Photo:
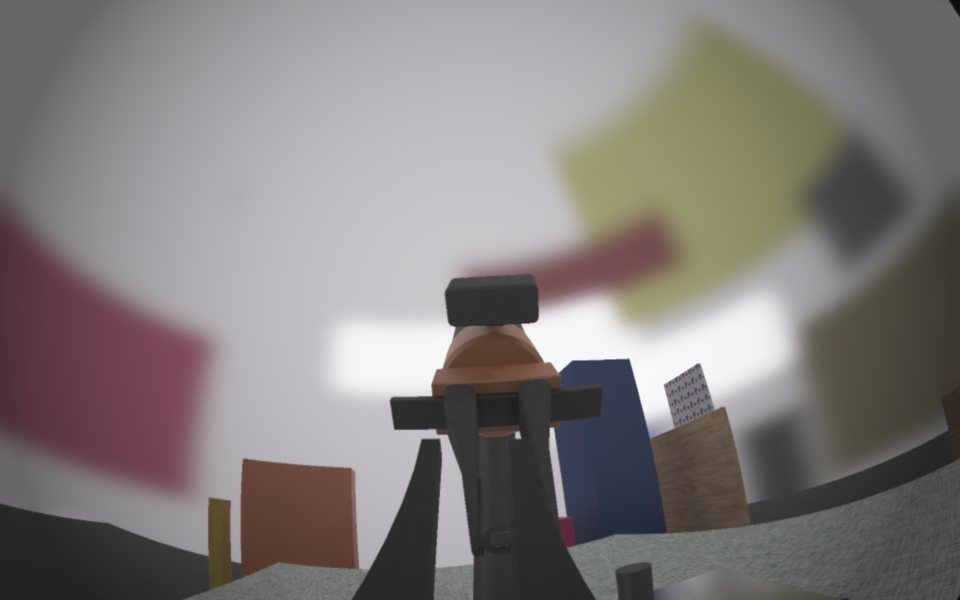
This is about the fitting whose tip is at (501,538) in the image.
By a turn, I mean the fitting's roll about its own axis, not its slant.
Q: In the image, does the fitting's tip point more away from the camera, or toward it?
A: toward
